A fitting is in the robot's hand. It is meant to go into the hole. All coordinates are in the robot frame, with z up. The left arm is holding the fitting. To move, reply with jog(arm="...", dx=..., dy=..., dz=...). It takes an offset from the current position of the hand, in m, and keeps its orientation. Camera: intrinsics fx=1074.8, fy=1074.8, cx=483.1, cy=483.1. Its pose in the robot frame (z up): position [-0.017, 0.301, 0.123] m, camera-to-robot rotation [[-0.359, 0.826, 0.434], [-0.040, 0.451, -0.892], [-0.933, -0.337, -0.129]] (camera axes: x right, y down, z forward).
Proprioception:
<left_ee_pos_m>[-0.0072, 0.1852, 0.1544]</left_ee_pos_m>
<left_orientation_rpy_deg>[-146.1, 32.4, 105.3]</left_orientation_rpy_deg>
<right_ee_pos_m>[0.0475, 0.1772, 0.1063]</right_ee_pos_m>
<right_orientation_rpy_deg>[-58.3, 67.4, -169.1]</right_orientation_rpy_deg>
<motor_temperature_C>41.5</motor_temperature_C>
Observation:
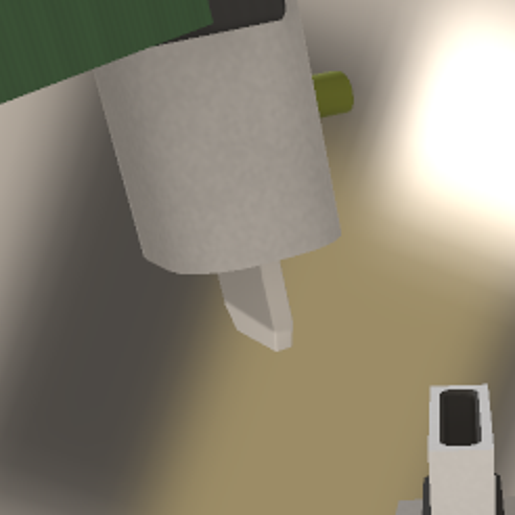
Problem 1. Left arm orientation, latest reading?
[-146.1, 32.4, 105.3]

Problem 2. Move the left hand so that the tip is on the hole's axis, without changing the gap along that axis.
jog(arm="left", dx=-0.0082, dy=-0.0039, dz=-0.0200)
